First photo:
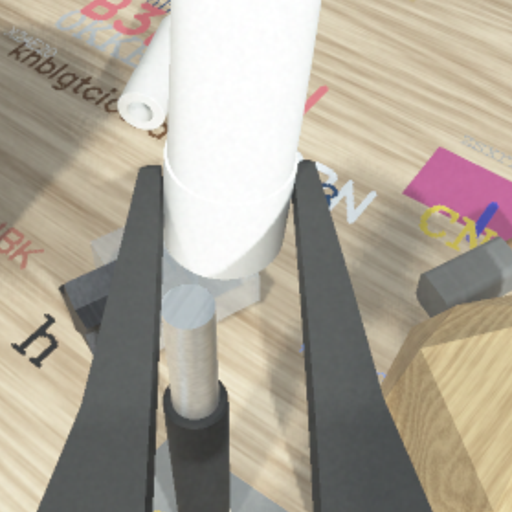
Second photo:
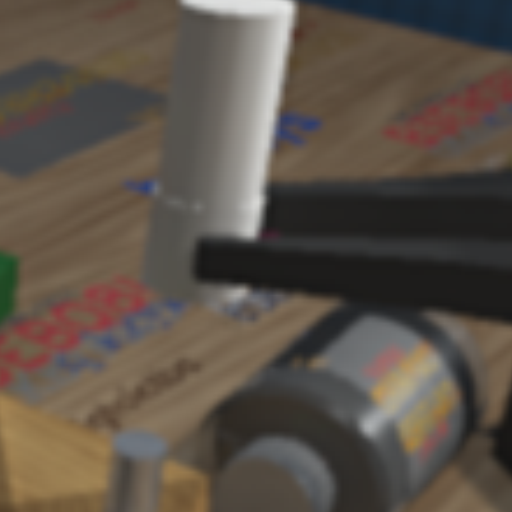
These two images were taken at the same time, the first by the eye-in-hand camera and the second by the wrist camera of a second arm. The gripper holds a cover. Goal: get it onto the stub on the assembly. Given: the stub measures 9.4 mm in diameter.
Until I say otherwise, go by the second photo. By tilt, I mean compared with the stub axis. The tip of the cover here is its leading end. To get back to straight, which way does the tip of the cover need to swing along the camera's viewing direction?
Away from the camera
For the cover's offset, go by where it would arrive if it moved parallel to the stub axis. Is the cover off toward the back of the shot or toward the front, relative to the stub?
Toward the back
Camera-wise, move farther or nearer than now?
Nearer
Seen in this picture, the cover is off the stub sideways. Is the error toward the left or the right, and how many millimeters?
Toward the right, 4.8 mm
